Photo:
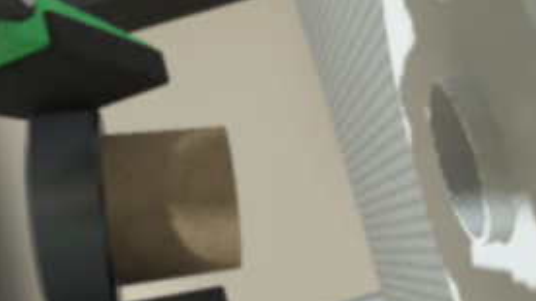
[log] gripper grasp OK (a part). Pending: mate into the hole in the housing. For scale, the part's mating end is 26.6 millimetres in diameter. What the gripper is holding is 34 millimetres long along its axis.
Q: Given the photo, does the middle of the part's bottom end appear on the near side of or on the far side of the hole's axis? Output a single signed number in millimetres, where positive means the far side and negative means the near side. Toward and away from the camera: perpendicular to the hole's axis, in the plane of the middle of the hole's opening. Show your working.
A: Leading end at [232, 197], hole at [456, 163]
Gap along the axis ≈ 38.7 mm
Pushed straight in, it lands at [440, 136]
Its miss has a component of 7.7 px to the far side
Scale that way ≈ 1.23 px/mm
Offset = 7.7 / 1.23 = 6.3 mm
Answer: +6.3
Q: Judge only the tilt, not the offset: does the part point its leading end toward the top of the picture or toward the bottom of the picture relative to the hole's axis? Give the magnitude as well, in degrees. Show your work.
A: Leading end at [232, 197]
30 mm back along its center line: [62, 216]
If it were straight, that would be at [69, 243]
The difference has a component of 27.7 px toward the top of the picture
At about 5.65 px/mm, that's 27.7 / 5.65 = 4.9 mm
Its tail end leans asin(4.9 / 30) = 9° that way, so its leading end points toward the bottom of the picture
Answer: 9° down
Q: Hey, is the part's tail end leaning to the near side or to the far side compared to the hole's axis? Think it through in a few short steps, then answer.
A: If it were straight, the part would be seen about 90° from end-on
It's seen about 86° from end-on
Its tail end leans 90 - 86 = 4° to the near side, so its leading end points to the far side
Answer: near side
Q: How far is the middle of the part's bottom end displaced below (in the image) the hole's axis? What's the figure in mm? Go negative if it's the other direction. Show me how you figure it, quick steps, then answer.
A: Leading end at [232, 197], hole at [456, 163]
Gap along the axis ≈ 38.7 mm
Pushed straight in, it lands at [440, 136]
Its miss has a component of 30.0 px toward the top of the picture
Scale that way ≈ 5.73 px/mm
Offset = 30.0 / 5.73 = 5.2 mm
Answer: -5.2
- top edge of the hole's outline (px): [433, 87]
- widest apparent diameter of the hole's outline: 158 px
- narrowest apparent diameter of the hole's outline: 35 px
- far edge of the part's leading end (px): [227, 198]
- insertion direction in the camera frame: [0.96, -0.28, -0.07]
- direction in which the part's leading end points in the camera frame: [0.99, -0.11, -0.01]
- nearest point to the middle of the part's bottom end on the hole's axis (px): [240, 226]
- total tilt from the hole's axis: 10°
